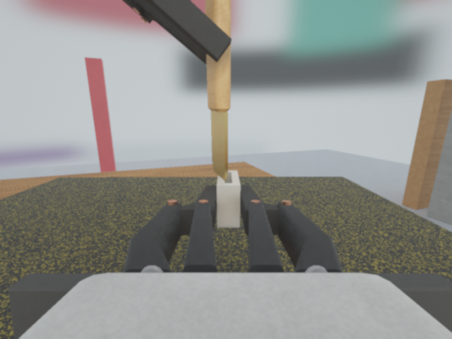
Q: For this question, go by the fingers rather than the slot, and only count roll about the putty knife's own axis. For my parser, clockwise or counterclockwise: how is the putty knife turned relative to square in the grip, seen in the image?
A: counterclockwise
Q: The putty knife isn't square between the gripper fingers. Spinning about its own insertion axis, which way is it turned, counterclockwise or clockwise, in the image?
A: counterclockwise
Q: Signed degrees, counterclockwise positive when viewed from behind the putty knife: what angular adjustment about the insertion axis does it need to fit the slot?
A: -22
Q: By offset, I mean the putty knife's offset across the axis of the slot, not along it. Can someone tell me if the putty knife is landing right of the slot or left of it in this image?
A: It's landing left of it.
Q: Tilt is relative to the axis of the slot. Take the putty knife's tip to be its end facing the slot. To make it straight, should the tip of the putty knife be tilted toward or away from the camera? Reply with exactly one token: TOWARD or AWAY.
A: TOWARD
